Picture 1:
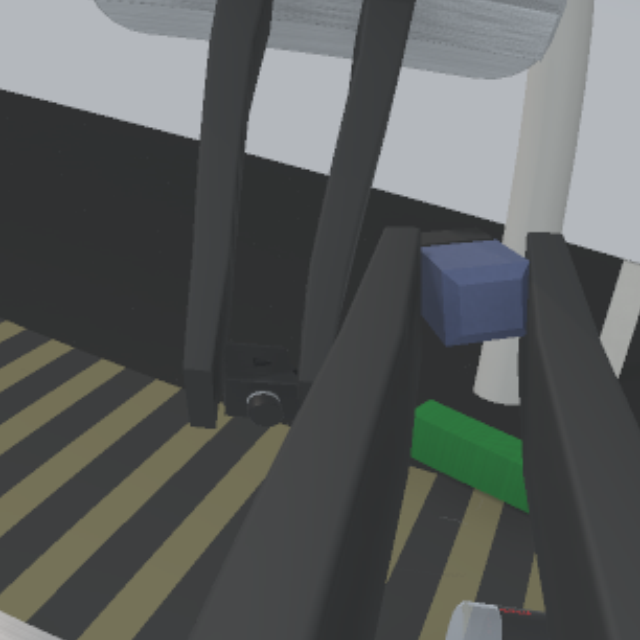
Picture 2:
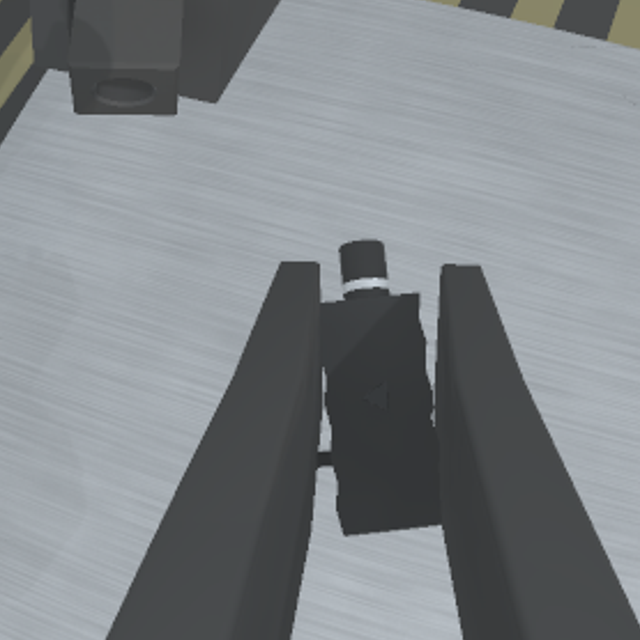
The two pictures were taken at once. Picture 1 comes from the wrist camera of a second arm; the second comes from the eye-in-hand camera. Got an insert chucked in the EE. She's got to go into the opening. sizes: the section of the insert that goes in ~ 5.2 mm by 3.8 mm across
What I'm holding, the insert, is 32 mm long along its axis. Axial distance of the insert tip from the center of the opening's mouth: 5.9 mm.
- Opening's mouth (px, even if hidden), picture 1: (441, 261)
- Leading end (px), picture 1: (266, 415)
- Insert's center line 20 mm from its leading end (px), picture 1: (257, 377)
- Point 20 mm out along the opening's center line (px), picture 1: (413, 235)
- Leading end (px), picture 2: (361, 245)
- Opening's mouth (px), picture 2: (124, 92)
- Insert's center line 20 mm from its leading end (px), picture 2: (380, 418)
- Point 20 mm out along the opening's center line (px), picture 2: (113, 296)
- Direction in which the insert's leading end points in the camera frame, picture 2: [-0.13, -0.96, 0.26]
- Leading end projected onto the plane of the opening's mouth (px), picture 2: (358, 199)
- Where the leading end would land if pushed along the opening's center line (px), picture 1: (267, 431)
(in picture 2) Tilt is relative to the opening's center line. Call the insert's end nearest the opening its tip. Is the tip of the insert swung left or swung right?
It's swung left.
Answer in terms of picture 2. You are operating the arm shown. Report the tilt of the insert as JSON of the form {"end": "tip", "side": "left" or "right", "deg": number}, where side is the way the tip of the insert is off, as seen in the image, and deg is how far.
{"end": "tip", "side": "left", "deg": 2}
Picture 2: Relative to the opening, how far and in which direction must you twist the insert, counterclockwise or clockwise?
Twist it 13° clockwise.
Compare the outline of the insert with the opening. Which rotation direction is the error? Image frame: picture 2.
Counterclockwise
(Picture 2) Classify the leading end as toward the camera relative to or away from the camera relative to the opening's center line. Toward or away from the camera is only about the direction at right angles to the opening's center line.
Away
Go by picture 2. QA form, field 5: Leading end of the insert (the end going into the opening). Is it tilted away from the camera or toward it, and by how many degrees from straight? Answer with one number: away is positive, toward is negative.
-3°
